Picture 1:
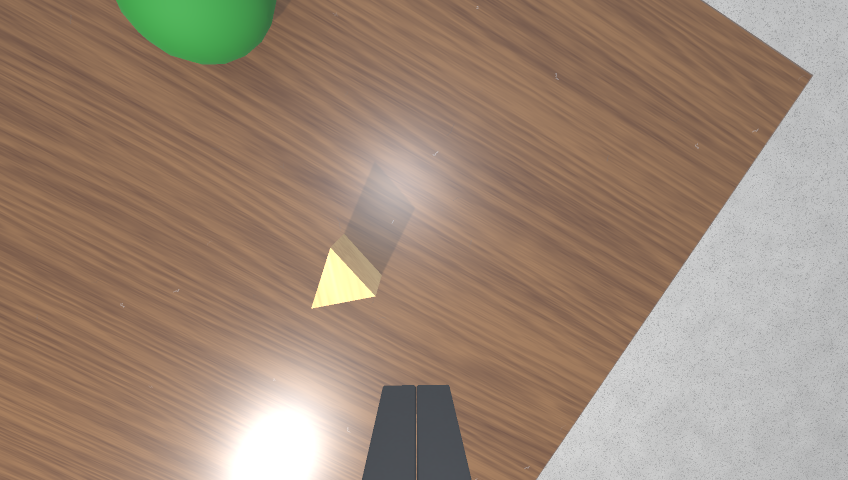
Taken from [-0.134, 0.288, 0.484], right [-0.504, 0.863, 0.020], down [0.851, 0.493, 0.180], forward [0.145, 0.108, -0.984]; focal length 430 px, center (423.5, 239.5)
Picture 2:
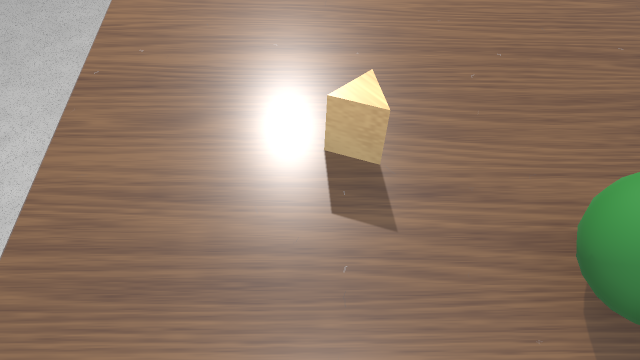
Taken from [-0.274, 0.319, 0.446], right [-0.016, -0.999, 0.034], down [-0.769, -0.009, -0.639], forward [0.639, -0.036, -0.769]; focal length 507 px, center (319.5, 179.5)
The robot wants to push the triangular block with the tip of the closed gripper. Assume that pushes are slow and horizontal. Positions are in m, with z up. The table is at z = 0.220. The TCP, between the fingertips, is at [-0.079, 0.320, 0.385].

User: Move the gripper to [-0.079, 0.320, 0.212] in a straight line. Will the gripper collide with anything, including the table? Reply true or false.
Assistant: true
